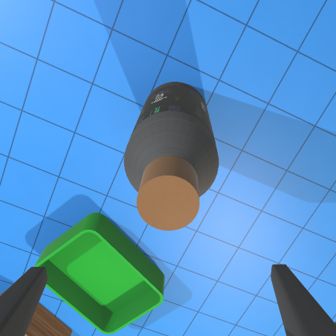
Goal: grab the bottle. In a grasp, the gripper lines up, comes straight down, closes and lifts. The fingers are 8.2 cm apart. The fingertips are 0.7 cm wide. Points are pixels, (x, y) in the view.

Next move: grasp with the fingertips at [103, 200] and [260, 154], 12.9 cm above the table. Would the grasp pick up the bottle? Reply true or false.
true
